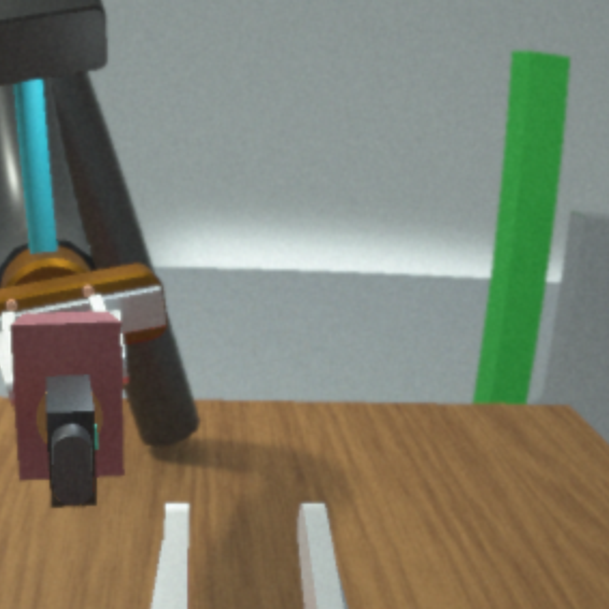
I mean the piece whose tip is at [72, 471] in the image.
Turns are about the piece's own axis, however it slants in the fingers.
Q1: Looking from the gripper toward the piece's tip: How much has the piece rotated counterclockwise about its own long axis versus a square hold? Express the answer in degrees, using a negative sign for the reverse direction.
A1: 8
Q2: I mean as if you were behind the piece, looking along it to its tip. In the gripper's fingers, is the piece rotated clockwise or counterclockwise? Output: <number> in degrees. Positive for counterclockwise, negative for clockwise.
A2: 8
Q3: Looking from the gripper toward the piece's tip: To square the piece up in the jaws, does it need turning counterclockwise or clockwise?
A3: Clockwise
